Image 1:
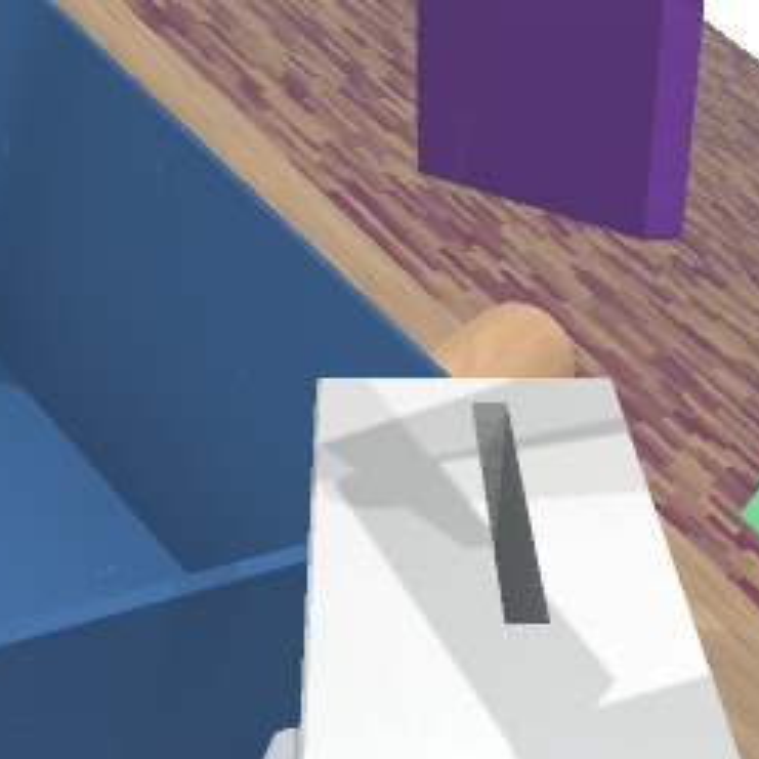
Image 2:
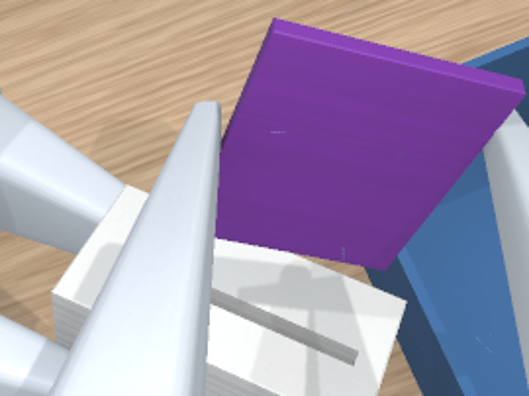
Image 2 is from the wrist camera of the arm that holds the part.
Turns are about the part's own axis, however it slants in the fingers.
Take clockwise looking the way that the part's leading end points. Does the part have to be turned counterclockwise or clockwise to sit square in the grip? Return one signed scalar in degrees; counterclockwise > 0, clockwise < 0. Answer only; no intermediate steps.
1
